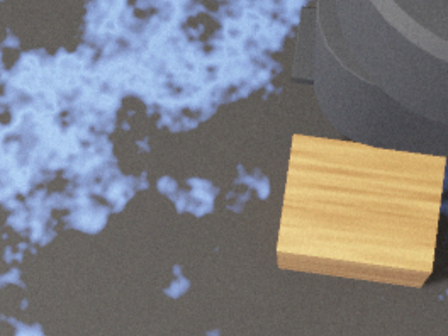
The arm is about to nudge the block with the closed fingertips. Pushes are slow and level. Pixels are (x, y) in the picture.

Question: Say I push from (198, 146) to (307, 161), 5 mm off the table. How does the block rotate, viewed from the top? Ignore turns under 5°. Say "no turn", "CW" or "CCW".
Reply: CW
